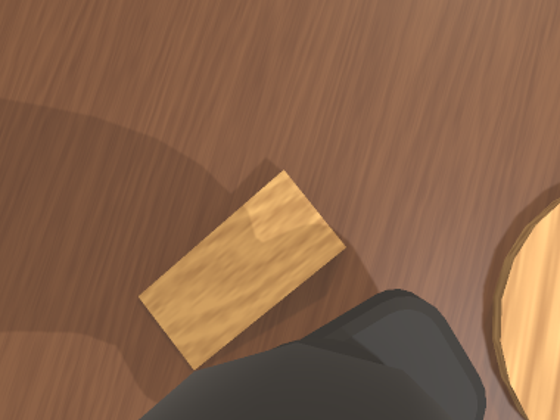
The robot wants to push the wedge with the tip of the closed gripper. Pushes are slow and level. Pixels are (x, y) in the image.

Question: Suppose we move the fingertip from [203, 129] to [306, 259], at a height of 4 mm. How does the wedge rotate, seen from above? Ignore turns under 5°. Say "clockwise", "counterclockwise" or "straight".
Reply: clockwise
